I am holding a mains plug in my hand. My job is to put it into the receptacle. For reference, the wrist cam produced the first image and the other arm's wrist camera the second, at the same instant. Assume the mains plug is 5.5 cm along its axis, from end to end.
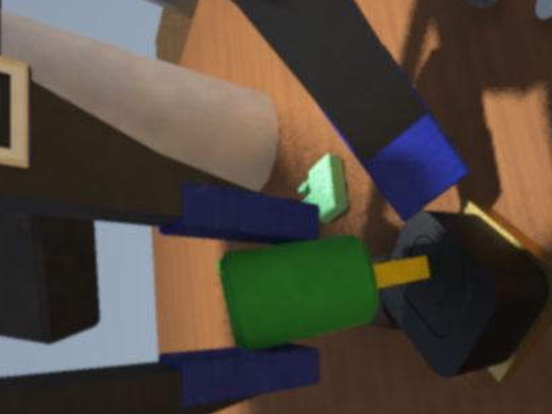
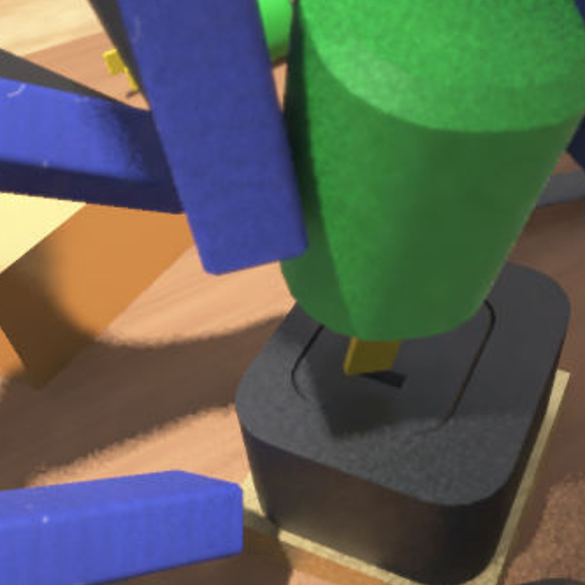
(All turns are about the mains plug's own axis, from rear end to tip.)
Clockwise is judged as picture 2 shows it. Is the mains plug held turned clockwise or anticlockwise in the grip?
Clockwise
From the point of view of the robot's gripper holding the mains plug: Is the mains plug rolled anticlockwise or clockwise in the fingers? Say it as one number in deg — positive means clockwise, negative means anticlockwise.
2
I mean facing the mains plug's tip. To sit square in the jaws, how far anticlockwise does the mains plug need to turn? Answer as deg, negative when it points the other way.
-2
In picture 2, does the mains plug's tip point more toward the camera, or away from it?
Away
